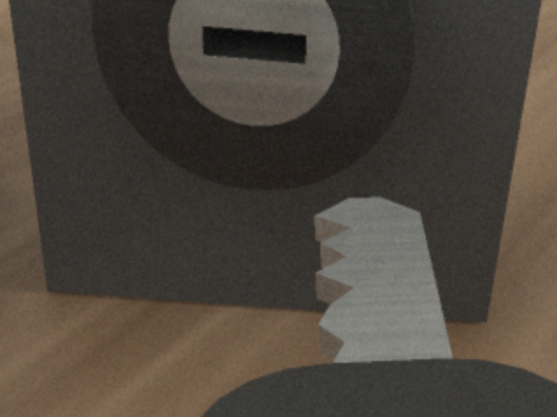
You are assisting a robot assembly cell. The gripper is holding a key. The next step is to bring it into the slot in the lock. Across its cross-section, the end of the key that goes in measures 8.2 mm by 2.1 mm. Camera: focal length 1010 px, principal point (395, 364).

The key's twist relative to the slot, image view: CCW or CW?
CCW
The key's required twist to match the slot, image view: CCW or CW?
CW
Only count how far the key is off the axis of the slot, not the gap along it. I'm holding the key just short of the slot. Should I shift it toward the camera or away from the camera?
I should shift it toward the camera.
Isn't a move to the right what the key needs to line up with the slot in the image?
No
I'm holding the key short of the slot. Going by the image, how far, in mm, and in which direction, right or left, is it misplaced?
11.0 mm, right
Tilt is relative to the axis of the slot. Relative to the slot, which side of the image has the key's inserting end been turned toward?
Left
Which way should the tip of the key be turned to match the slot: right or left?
Right
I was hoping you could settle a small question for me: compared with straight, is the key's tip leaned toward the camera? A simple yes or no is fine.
No
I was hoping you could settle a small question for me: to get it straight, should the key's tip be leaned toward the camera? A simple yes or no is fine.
Yes
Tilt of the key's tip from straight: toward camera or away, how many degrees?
Away, 3°
